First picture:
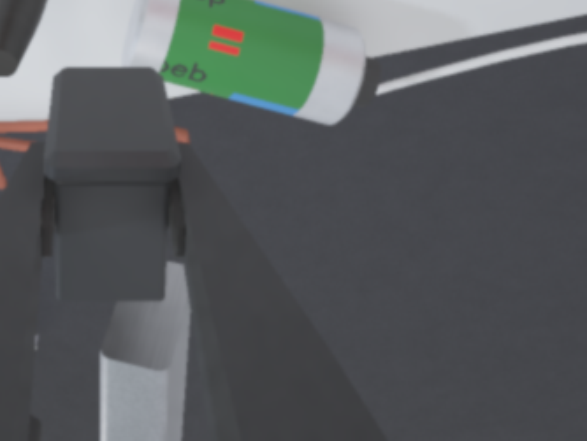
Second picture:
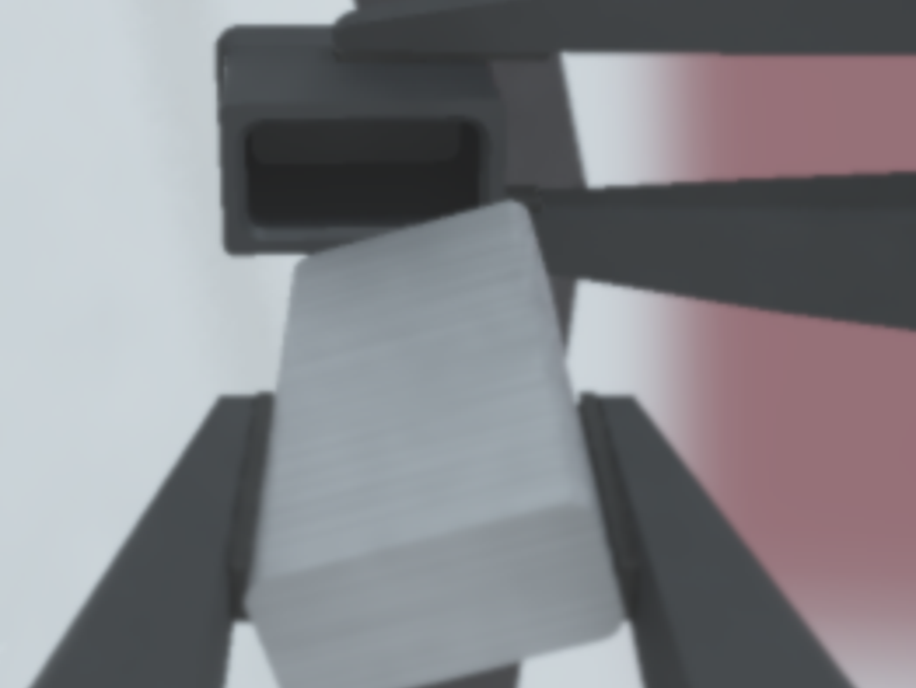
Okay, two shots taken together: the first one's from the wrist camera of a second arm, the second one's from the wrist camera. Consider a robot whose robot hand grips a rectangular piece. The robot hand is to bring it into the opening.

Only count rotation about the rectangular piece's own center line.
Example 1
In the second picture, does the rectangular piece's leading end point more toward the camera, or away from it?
Away

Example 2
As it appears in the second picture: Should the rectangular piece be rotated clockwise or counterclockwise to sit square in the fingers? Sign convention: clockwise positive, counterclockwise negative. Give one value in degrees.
+16.9

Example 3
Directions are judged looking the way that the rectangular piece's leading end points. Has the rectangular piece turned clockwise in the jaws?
No
